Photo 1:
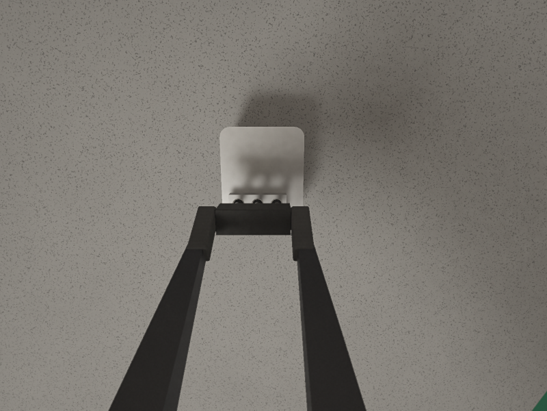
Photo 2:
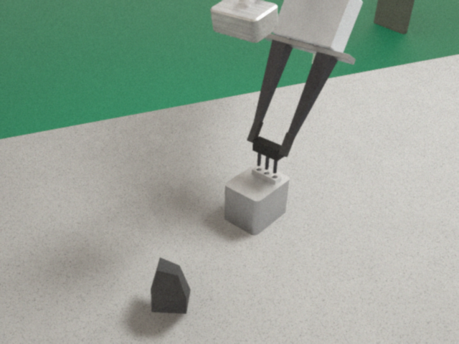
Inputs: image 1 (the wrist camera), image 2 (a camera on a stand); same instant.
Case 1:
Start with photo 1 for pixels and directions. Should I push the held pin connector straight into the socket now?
Yes. It's lined up and straight, so push it straight in.
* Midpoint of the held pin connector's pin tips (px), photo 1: [257, 206]
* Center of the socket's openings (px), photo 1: [257, 204]
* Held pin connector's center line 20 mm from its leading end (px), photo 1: [255, 214]
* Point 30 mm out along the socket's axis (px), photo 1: [254, 217]
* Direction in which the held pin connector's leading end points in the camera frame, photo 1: [0.00, -0.23, 0.97]
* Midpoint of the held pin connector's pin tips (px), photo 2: [266, 168]
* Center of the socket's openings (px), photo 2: [266, 172]
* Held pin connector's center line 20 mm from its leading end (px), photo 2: [267, 154]
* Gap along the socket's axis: 6.0 mm
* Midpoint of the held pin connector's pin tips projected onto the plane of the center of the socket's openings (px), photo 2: [266, 173]
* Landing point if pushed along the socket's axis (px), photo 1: [257, 203]
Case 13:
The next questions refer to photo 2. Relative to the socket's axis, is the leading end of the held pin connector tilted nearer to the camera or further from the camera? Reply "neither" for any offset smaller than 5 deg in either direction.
neither
